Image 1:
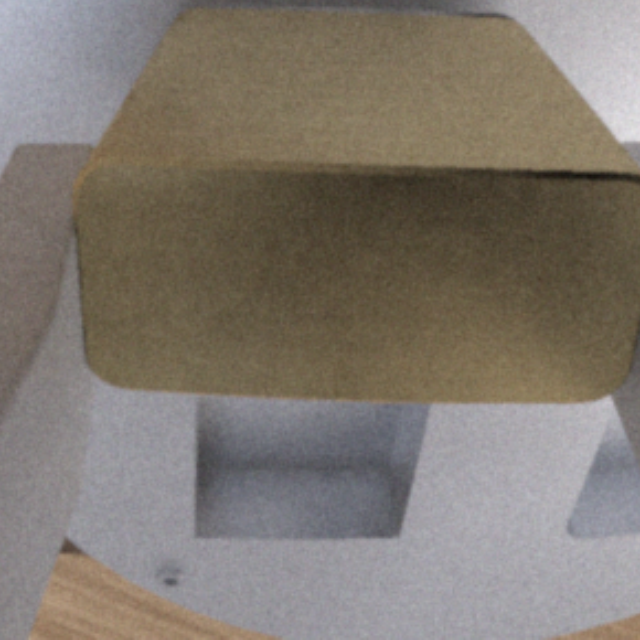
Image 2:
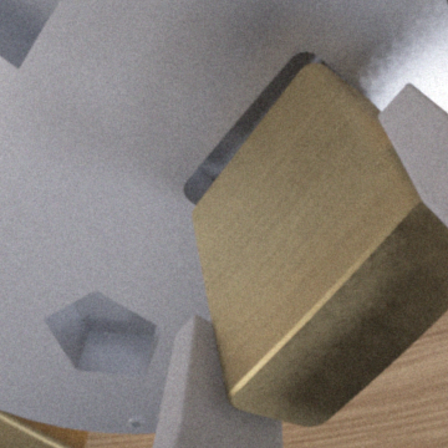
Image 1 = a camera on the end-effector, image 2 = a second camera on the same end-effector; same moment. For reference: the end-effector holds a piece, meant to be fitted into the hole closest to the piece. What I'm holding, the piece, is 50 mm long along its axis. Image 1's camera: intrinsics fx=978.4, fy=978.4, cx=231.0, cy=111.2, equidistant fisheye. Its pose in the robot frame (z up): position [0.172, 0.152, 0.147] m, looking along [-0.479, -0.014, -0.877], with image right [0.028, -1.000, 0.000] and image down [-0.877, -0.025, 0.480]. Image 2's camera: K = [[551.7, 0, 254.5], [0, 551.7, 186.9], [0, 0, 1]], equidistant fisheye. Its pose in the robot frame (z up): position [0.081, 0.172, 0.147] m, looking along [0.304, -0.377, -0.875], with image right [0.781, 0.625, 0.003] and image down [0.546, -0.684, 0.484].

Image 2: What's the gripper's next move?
Swing the piece's rear end 11 degrees left and 3 degrees towards the camera, pivoting on its leading end. Shift the piece 2 mm left and 1 mm towards the camera. Then guide it straight in.
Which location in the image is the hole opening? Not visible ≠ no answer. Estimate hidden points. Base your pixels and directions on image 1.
(348, 83)
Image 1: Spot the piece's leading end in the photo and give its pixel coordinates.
(349, 92)
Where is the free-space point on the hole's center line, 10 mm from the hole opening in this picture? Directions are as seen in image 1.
(357, 122)
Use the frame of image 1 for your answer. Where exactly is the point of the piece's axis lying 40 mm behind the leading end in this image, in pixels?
(363, 237)
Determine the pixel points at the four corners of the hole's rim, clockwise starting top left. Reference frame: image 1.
(173, 2), (528, 15), (503, 157), (173, 150)
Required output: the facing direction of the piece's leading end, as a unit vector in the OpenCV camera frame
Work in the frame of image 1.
[0.08, -0.31, 0.95]
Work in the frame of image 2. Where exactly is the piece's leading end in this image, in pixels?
(282, 163)
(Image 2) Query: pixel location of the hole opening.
(273, 149)
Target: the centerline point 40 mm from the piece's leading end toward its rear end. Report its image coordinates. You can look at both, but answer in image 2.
(344, 288)
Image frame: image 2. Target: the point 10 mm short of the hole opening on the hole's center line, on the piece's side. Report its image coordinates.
(275, 170)
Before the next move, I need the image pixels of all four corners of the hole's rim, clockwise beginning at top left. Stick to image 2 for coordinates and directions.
(303, 44), (376, 104), (247, 239), (176, 192)
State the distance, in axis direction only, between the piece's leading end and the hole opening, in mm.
6 mm
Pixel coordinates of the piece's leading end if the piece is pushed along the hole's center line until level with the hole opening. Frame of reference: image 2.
(281, 151)
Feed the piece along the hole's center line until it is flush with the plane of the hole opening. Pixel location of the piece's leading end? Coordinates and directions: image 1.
(344, 72)
